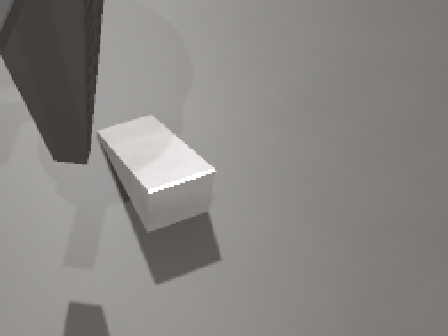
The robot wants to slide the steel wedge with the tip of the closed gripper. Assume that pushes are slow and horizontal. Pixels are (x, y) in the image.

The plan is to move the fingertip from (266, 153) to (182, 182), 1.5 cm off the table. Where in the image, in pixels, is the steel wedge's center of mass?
(158, 171)

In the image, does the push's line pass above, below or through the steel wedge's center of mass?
Below it

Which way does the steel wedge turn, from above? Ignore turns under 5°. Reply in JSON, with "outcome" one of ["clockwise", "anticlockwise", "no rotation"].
{"outcome": "clockwise"}
